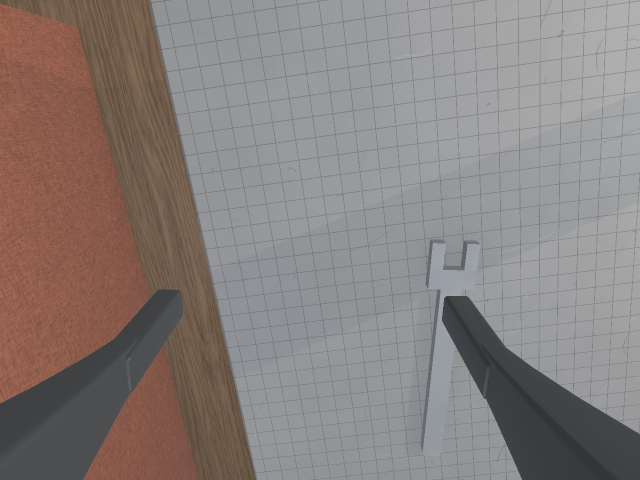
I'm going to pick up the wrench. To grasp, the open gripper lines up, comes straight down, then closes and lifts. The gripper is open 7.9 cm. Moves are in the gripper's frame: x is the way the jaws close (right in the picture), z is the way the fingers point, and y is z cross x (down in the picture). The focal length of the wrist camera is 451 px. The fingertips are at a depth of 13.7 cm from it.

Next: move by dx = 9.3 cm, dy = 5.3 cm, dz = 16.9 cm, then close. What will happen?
The fingers miss it, and close on air.

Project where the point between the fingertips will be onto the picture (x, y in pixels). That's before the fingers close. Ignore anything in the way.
[450, 273]

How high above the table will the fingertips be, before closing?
1.1 cm

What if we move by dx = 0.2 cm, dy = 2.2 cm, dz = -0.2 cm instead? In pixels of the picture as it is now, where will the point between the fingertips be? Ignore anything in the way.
[319, 373]

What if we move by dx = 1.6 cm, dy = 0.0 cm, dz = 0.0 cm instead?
[366, 307]
